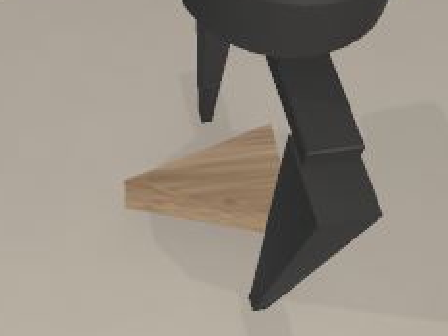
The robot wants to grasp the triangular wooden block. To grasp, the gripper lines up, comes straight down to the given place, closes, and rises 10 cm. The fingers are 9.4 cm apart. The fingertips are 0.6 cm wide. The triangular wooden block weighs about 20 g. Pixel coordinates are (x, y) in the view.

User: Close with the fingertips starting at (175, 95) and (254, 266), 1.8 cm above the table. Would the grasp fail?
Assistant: No.
